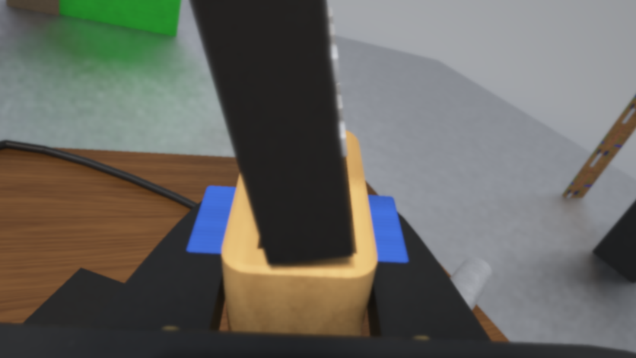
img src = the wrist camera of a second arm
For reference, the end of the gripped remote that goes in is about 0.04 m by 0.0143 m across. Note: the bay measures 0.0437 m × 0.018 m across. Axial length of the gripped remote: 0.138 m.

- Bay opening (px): [308, 182]
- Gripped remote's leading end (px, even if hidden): [311, 192]
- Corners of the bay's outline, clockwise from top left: [274, 131], [344, 136], [357, 253], [257, 248]
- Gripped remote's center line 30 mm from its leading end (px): [284, 40]
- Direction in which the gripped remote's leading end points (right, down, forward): [0.13, 0.77, 0.63]
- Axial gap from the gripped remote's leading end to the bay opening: 0.28 cm
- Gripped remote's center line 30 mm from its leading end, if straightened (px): [324, 38]
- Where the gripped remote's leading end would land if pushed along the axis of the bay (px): [310, 203]

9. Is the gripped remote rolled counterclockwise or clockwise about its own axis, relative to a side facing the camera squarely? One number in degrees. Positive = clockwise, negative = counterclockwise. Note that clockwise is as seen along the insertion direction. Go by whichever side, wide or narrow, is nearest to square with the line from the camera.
6

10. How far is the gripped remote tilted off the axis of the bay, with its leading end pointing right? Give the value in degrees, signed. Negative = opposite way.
12

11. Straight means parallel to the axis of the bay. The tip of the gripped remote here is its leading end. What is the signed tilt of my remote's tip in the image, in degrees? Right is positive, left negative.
12°

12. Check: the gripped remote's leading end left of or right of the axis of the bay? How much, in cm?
Right, 0.08 cm

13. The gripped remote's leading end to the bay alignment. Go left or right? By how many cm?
Left, 0.08 cm

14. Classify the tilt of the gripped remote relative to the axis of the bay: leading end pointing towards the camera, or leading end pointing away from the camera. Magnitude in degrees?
Away, 1 deg

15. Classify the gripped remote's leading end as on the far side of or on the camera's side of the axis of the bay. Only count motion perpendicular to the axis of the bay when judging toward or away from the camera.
Camera's side

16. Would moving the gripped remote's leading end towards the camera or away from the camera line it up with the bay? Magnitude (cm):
Away, 0.77 cm
